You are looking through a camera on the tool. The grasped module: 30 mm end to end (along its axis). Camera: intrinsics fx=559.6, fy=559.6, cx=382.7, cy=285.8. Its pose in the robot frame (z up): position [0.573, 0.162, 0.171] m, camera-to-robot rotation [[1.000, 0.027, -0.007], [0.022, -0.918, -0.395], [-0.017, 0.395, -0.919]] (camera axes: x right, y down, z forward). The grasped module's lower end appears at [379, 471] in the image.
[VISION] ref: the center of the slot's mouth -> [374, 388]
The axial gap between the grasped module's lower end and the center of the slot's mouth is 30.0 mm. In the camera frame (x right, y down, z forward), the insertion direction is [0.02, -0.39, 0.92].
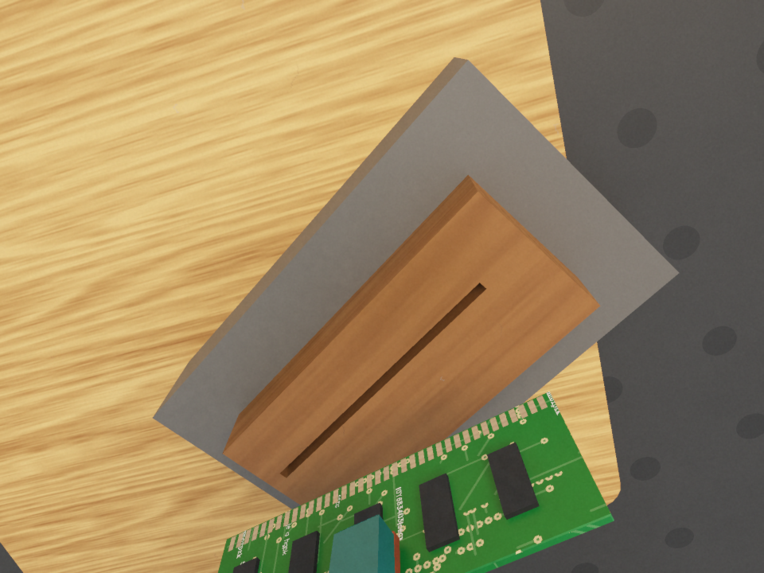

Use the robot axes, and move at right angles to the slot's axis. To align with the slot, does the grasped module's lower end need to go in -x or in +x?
-x

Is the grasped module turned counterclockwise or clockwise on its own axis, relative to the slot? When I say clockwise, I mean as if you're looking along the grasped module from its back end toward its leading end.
Clockwise

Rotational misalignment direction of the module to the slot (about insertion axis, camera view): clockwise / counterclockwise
clockwise

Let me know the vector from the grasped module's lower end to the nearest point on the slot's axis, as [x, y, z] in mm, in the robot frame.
[-2.0, 0.3, 0.0]

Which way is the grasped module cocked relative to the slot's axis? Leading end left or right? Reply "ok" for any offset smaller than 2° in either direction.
Left

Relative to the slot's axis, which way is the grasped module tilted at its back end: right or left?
Right

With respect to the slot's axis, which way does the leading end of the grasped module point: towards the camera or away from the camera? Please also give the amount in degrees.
Towards, 2°

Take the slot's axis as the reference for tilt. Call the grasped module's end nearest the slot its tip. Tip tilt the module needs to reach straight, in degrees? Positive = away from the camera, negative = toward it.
+2°

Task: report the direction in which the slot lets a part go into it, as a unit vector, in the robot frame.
[0.00, 0.00, -1.00]

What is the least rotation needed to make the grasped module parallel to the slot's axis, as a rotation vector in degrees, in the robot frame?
[-2, -3, 0]
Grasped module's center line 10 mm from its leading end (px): [381, 509]
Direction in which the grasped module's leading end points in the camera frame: [-0.03, -0.43, 0.90]
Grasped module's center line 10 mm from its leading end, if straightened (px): [378, 508]
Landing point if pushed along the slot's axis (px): [382, 389]
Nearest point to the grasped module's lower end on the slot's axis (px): [370, 470]
